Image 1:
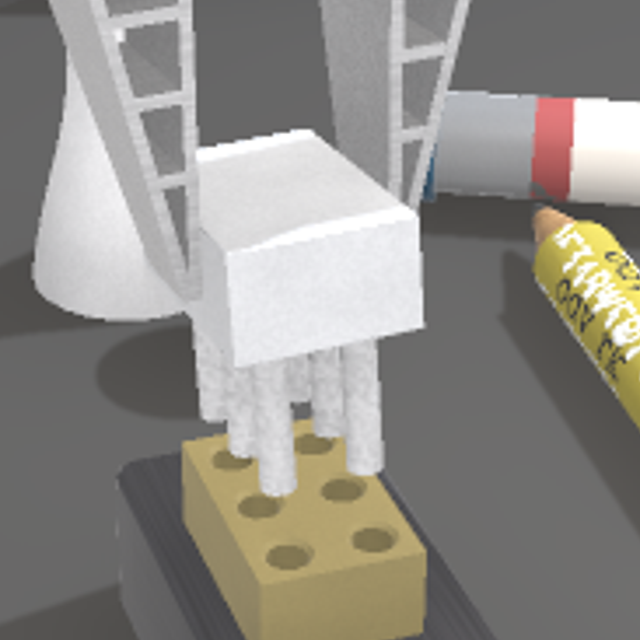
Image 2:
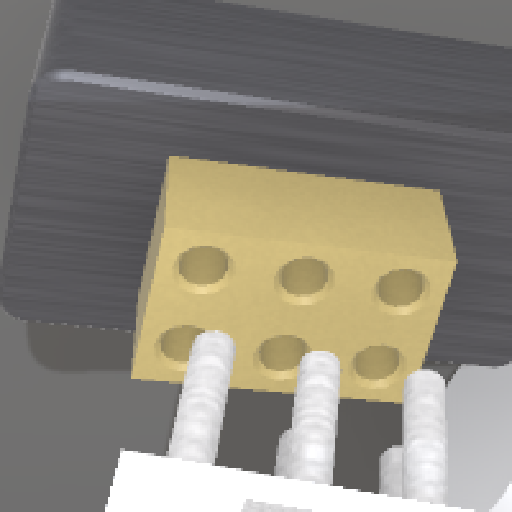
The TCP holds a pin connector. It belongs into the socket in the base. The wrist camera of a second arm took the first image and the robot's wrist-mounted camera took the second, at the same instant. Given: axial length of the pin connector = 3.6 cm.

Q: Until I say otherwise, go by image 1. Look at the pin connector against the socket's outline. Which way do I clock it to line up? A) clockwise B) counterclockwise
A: A
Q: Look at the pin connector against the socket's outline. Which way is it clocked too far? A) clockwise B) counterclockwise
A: B
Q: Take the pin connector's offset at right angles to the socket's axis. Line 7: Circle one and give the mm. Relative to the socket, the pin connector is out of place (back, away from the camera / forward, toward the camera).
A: Forward, toward the camera, 3 mm
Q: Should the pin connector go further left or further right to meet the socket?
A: right
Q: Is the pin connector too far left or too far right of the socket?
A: left
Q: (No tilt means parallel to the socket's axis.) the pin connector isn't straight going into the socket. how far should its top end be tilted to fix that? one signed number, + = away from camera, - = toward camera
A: -7°
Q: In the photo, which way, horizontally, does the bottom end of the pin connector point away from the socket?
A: Right
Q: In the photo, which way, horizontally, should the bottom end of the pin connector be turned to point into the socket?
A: Left
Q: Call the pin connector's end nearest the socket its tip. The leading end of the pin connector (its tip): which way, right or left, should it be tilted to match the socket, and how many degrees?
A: Left, 4°
